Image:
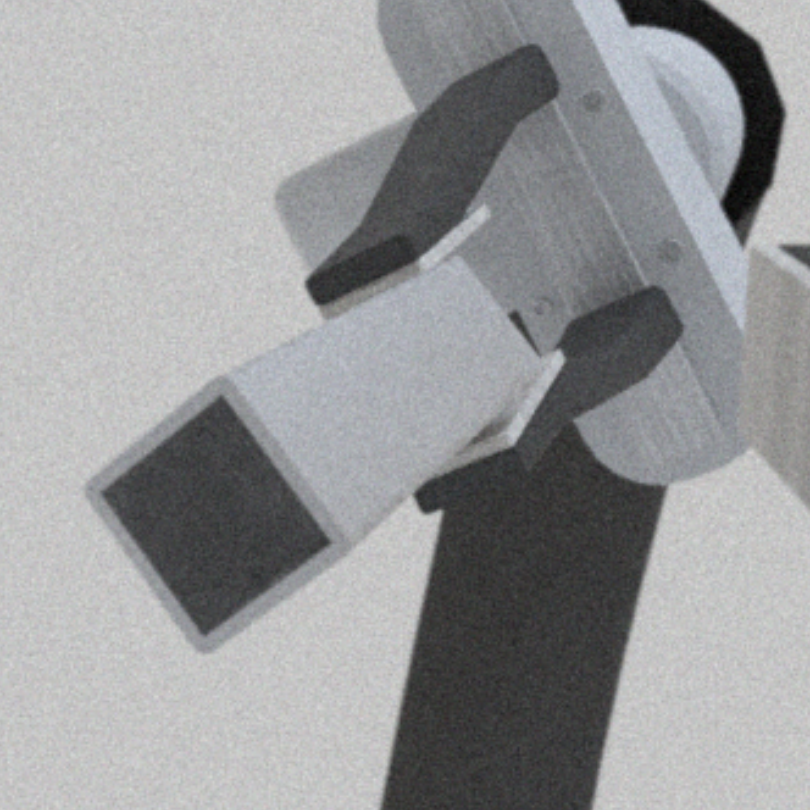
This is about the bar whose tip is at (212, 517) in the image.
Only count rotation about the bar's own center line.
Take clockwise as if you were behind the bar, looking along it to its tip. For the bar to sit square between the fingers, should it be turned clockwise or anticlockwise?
Anticlockwise
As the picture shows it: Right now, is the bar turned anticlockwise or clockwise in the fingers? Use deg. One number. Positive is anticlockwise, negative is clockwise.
12.7
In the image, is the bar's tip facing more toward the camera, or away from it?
Toward
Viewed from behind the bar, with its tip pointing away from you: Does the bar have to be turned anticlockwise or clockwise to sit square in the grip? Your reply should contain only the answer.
Anticlockwise
